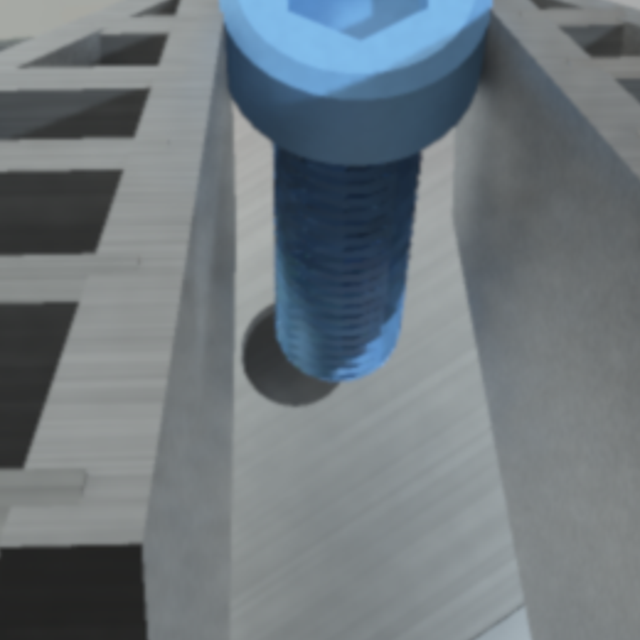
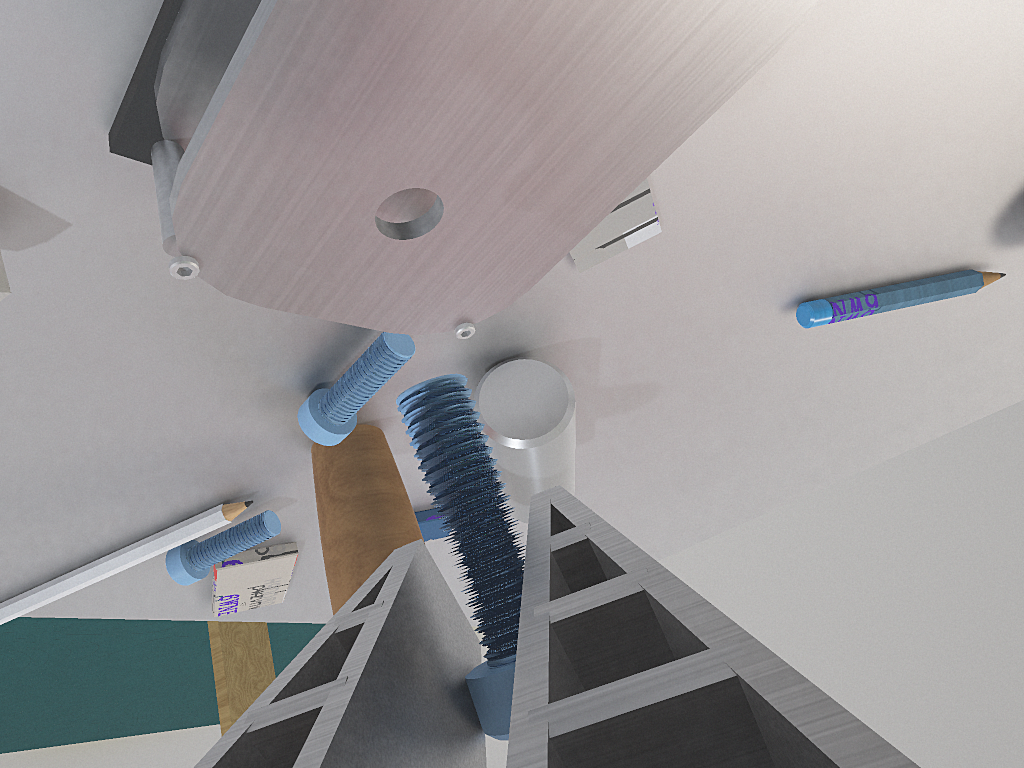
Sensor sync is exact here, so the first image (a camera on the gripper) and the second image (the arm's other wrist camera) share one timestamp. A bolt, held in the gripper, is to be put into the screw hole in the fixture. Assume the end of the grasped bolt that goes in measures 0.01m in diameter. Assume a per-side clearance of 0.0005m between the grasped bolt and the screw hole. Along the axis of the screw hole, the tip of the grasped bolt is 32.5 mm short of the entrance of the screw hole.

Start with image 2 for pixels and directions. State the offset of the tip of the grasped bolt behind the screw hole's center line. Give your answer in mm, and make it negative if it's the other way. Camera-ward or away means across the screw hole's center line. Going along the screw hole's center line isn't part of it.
-4
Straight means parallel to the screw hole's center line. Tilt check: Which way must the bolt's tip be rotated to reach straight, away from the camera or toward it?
The tip must be rotated 15° away from the camera.
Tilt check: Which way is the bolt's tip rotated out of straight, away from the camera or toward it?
The tip is rotated 15° toward the camera.
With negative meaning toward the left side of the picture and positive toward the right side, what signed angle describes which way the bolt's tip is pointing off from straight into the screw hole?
-2°
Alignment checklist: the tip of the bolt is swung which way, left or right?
left
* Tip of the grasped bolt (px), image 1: [337, 327]
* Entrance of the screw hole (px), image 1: [295, 351]
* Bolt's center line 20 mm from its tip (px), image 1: [344, 190]
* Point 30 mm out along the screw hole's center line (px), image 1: [287, 278]
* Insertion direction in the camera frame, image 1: [0.02, 0.36, 0.93]
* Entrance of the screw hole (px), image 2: [409, 215]
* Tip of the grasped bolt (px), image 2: [430, 388]
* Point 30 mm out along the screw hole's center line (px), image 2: [464, 374]
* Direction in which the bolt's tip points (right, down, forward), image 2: [-0.35, -0.92, 0.20]
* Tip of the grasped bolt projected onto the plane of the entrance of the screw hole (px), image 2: [373, 208]
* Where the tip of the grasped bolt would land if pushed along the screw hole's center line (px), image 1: [336, 397]
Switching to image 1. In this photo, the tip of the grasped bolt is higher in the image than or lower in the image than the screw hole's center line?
Lower
